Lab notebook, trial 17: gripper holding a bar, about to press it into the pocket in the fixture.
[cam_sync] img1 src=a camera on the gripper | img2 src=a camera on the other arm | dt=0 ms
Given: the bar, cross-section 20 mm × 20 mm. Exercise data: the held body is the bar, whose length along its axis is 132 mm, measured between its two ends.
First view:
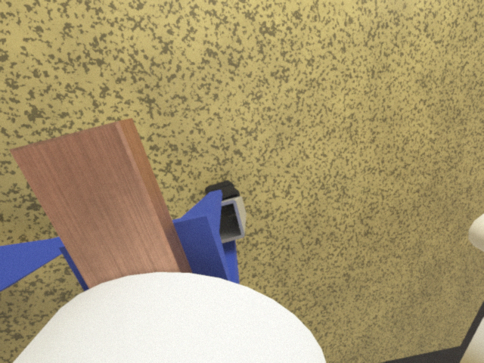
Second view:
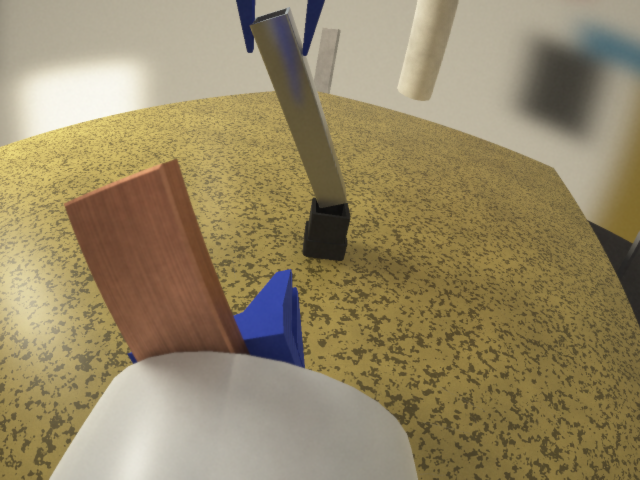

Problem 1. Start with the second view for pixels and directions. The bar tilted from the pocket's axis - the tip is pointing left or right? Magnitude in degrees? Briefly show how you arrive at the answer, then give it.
Tip at (332, 196)
50 mm back along its center line: (313, 139)
If it were straight, that would be at (345, 129)
The difference has a component of 28.2 px left
At about 1.55 px/mm, that's 28.2 / 1.55 = 18.2 mm
Its back end leans asin(18.2 / 50) = 21° that way, so its tip points right
So: Right, 21°
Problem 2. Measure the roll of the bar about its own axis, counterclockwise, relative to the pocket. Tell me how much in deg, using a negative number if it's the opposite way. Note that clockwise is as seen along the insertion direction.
-1
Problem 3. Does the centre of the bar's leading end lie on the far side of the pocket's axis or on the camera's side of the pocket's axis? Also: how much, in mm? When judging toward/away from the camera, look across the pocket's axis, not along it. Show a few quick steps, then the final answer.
The second view: tip at (332, 196), pocket at (330, 207)
The first view: tip at (234, 207), pocket at (229, 205)
Let g be the gap along the axis, d the offset away from the second view's camera, and s the offset to the right in the second view
s ≈ -0.3 mm
In the second view it looks 8.5 mm out along the axis: 0.9 g + 0.43 d = 8.5
In the first view it looks 2.5 mm across the axis (right is positive): 0.84 d - 0.55 s = 2.5
Solving: g = 8.1 mm, d = 2.8 mm
So: Far side, 2.8 mm
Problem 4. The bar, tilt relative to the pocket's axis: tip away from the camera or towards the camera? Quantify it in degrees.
Away, 22°
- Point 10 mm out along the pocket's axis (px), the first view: (232, 209)
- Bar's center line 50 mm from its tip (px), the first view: (231, 211)
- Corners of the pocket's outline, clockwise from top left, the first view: (217, 200), (236, 193), (240, 211), (222, 217)
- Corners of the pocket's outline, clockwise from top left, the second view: (316, 199), (344, 203), (346, 216), (316, 212)
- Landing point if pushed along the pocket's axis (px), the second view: (330, 206)
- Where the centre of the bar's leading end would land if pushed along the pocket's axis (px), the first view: (232, 204)
